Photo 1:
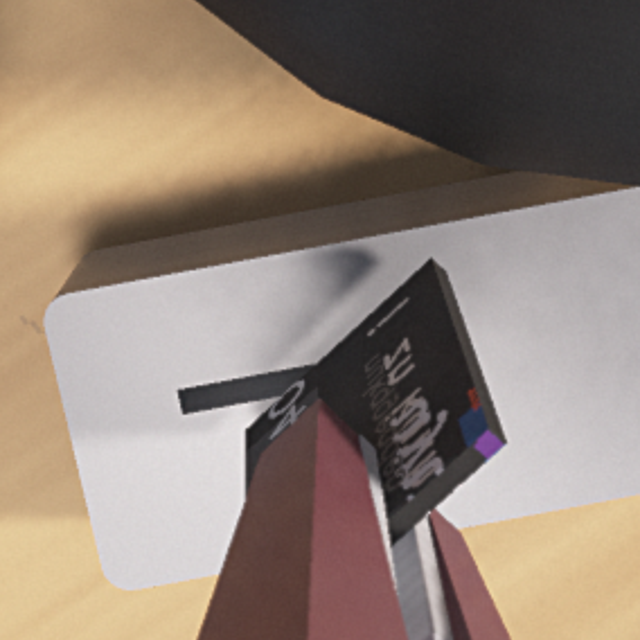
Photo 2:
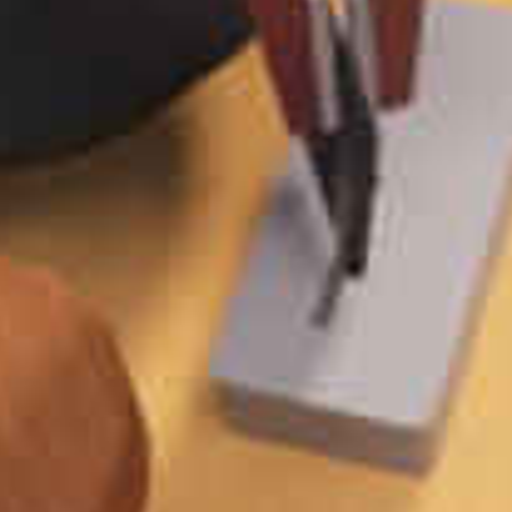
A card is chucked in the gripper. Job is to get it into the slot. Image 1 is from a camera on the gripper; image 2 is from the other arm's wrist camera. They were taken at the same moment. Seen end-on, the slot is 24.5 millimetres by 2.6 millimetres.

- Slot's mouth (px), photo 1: (306, 378)
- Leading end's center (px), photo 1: (344, 350)
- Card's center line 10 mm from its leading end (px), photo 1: (352, 401)
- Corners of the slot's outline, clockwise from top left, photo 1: (176, 389), (431, 341), (435, 367), (182, 415)
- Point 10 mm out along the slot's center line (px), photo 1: (303, 418)
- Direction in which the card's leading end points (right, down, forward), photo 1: [-0.11, -0.28, 0.95]
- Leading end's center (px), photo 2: (332, 206)
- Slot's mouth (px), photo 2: (346, 249)
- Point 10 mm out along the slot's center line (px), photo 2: (340, 208)
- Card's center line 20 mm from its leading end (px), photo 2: (339, 117)
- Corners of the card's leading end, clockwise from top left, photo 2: (300, 136), (315, 133), (365, 279), (350, 282)
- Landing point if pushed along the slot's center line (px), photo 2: (334, 218)
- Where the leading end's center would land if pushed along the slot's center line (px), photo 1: (344, 340)
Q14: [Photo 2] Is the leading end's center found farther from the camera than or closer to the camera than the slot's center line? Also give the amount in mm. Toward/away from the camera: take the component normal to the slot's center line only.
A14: 5.1 mm farther
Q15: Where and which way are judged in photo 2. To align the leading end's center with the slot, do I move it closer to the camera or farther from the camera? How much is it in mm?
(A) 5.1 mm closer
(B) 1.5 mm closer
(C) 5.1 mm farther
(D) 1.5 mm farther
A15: A
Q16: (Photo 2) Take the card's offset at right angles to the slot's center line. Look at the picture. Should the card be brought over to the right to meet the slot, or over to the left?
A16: right
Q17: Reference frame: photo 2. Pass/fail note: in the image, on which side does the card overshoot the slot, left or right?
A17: Left
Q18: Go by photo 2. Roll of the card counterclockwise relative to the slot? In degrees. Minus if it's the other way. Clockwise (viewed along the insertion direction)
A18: +34
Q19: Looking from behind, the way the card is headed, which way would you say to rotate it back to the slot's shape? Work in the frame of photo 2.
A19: Clockwise.
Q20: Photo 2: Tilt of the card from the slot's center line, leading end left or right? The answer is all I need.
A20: Left
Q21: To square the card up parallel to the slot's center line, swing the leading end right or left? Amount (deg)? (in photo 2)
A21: 7 deg right
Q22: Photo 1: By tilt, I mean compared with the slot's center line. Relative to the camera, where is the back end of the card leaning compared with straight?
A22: Away from the camera
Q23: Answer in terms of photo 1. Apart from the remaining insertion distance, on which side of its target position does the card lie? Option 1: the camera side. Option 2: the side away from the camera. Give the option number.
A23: 1
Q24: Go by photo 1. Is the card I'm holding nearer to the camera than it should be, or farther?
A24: It's nearer than it should be.
